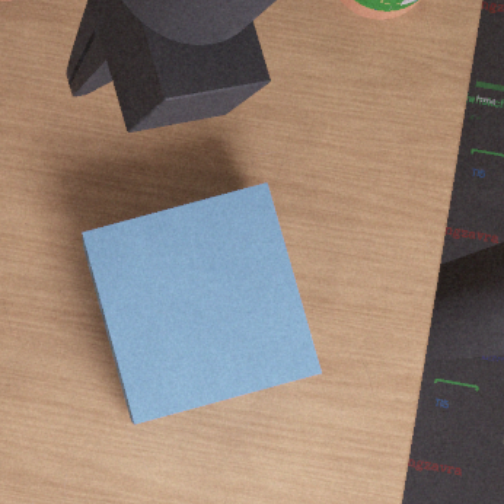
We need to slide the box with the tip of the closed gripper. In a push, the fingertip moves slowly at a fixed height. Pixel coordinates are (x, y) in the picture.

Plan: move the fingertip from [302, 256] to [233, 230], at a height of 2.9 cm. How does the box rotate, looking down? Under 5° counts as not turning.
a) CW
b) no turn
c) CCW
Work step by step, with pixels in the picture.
In the picture, it goes mostly left.
The center of mass is at [196, 306].
The push's line passes above the center of mass.
Pushing left, above the center of mass, turns it counterclockwise.
Answer: c
